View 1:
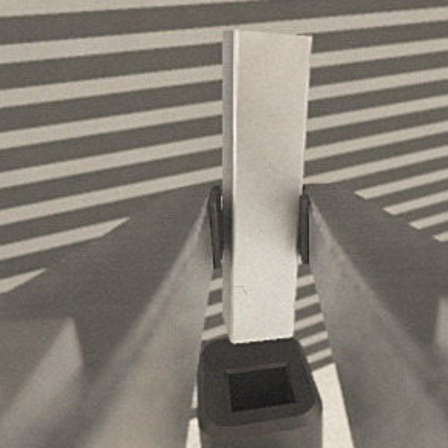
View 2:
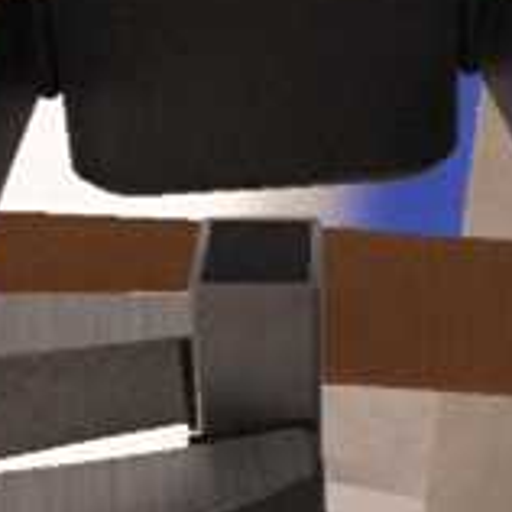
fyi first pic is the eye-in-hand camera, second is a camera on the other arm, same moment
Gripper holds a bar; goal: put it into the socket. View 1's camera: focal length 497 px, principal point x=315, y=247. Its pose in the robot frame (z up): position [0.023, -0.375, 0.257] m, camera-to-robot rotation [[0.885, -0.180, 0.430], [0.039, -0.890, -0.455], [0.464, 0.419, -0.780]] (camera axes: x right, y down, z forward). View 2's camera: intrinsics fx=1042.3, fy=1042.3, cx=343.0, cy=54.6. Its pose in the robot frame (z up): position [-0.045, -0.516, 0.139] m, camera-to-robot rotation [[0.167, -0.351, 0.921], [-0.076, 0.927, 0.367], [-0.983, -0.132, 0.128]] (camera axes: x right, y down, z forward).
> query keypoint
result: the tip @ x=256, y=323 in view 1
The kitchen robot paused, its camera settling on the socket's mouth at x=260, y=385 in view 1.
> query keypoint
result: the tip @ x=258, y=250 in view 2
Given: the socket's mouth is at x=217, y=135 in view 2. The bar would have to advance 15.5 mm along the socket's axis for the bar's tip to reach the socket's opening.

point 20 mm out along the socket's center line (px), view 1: x=256, y=315
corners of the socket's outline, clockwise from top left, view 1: x=227, y=371, x=285, y=363, x=296, y=400, x=231, y=410
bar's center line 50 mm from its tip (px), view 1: x=263, y=116
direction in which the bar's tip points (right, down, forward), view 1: [-0.07, 0.92, 0.38]
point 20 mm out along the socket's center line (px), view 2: x=228, y=285
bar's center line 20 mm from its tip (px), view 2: x=262, y=380
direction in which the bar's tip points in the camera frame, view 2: [0.01, -0.91, -0.42]
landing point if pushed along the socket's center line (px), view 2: x=250, y=132
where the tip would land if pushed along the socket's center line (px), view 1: x=259, y=376
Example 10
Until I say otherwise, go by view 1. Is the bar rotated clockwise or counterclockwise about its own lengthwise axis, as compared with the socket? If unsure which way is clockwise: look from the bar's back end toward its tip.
counterclockwise
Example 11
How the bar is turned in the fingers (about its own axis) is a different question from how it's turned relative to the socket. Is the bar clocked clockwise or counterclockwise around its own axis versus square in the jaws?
counterclockwise
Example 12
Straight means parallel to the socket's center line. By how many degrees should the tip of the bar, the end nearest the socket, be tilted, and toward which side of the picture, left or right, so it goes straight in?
4.2° to the right
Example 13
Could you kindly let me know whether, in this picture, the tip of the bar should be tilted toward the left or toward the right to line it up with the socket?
The tip should be tilted toward the right.
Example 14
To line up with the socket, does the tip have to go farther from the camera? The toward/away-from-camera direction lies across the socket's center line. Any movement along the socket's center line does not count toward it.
no
